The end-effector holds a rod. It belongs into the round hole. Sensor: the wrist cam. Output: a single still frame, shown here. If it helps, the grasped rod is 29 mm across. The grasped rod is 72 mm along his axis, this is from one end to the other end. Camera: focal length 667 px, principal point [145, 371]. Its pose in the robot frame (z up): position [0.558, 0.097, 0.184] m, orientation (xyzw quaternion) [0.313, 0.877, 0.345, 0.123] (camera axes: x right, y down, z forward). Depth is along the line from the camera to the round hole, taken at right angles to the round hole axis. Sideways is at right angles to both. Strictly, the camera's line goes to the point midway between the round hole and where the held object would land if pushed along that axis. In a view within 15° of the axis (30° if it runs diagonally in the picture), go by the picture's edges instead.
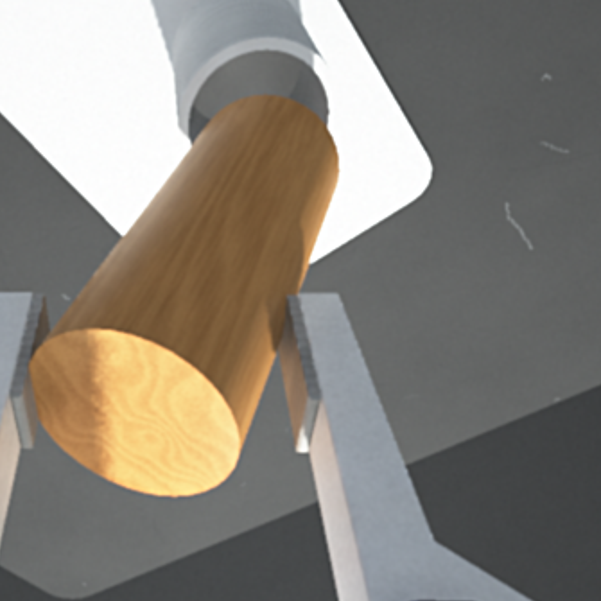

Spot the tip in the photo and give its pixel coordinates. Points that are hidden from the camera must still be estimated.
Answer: [266, 168]
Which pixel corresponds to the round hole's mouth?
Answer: [258, 124]
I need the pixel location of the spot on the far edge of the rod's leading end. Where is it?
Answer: [281, 231]
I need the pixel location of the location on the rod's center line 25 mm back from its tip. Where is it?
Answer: [231, 231]
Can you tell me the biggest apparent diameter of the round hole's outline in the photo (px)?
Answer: 148
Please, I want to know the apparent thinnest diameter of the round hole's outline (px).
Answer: 131
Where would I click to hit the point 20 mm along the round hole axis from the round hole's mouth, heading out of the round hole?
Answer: [271, 167]
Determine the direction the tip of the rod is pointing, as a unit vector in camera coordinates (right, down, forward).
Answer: [0.36, -0.65, 0.67]
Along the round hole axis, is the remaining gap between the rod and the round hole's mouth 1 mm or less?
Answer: no
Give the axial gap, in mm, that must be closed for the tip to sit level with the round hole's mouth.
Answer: 13.7 mm
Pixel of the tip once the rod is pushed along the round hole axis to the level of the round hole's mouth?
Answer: [257, 139]
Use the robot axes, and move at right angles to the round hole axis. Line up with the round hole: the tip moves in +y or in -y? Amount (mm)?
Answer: 2.6 mm -y
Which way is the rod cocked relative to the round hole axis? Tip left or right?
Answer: right
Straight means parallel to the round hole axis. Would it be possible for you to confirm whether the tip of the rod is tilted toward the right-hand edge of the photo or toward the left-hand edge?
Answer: It is tilted toward the right-hand edge.
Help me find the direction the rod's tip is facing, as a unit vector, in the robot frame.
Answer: [-0.29, 0.22, -0.93]
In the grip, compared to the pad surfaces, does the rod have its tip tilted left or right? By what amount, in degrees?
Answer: 20 degrees right
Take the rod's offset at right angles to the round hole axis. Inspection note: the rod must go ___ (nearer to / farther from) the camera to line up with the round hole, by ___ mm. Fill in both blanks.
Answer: Nearer to, 3.1 mm
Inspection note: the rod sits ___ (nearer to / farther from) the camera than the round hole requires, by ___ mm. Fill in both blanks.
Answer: Farther from, 3.1 mm
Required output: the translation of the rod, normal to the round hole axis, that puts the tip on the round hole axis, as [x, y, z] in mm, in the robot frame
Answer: [-1.9, -2.6, 0.0]
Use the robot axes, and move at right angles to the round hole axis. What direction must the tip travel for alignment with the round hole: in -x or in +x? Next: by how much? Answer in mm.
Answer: 1.9 mm -x
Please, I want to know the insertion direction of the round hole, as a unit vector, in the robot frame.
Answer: [0.00, 0.00, -1.00]
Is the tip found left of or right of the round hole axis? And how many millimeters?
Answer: 1.0 mm left
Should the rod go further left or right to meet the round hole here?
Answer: right
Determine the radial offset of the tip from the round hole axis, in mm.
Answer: 3.2
